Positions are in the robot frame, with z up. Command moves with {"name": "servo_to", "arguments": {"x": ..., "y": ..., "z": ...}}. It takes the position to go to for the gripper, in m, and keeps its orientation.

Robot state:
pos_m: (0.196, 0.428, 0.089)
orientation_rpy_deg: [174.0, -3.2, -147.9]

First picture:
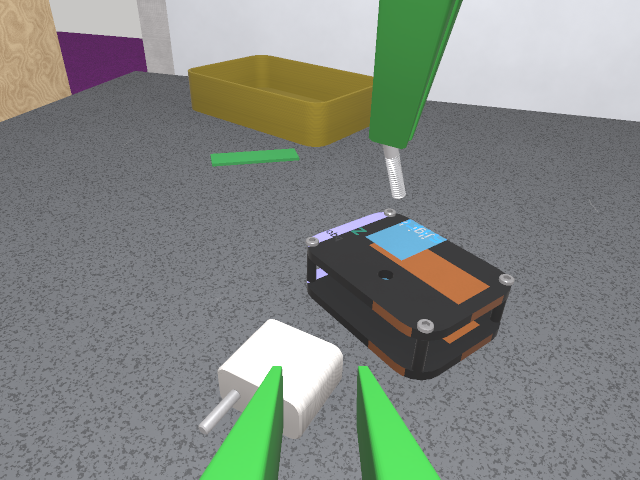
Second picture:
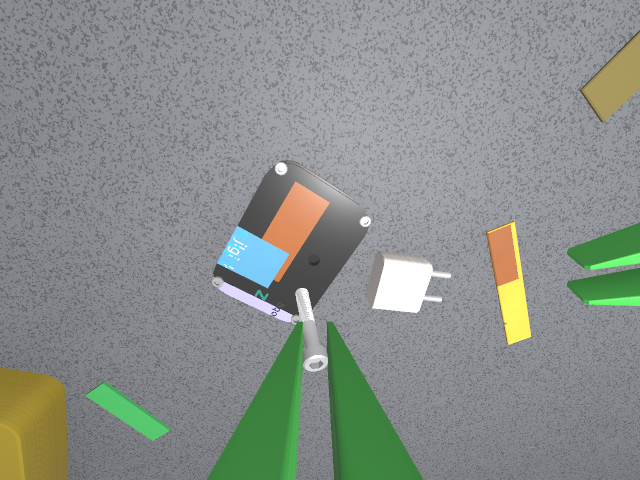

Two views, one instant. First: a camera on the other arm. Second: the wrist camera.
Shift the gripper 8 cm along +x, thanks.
{"name": "servo_to", "arguments": {"x": 0.276, "y": 0.428, "z": 0.089}}
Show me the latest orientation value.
[174.0, -3.2, -147.9]
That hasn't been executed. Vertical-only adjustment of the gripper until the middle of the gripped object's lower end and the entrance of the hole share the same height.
{"name": "servo_to", "arguments": {"x": 0.196, "y": 0.428, "z": 0.052}}
